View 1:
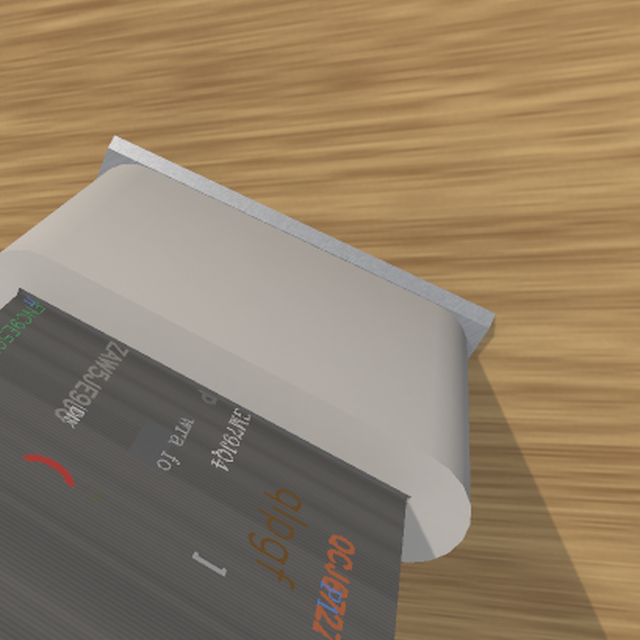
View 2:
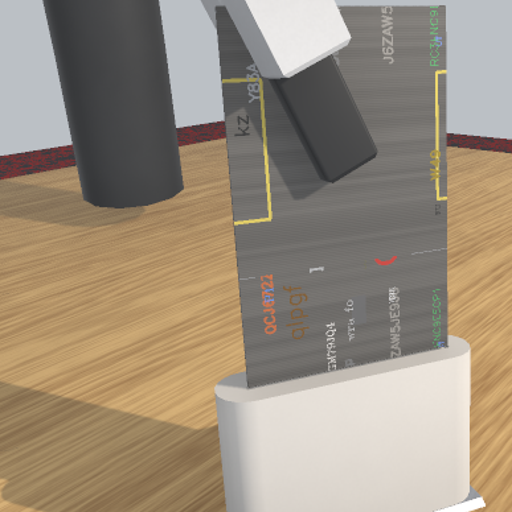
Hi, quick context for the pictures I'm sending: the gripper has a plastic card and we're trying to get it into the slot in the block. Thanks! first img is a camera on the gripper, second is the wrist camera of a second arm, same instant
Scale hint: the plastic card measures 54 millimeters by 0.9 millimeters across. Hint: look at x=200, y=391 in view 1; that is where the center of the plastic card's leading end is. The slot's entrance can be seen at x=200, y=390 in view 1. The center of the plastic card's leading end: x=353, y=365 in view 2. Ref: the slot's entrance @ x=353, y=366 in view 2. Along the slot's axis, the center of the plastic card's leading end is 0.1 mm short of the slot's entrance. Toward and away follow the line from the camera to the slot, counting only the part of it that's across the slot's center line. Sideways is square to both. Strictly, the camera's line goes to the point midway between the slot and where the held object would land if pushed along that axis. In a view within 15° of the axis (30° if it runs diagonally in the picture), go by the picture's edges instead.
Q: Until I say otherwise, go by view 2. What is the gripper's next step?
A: It's lined up and straight, so push it straight in.

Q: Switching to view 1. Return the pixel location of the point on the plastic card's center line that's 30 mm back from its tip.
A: x=119, y=543

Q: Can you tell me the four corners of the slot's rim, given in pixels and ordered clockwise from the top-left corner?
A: x=23, y=289, x=406, y=494, x=399, y=504, x=19, y=299

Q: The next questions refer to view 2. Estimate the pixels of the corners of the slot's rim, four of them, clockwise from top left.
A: x=248, y=386, x=444, y=345, x=447, y=347, x=249, y=389

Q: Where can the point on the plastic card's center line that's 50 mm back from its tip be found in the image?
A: x=344, y=168

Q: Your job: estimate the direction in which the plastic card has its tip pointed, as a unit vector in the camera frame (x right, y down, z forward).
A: [0.04, 0.97, 0.24]

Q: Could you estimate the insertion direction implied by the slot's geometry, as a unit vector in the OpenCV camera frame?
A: [0.04, 0.97, 0.24]

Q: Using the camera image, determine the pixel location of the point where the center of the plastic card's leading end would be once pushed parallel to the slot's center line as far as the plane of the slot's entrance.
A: x=353, y=366

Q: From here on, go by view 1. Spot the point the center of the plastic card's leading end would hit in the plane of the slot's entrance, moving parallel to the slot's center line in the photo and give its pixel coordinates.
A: x=200, y=390
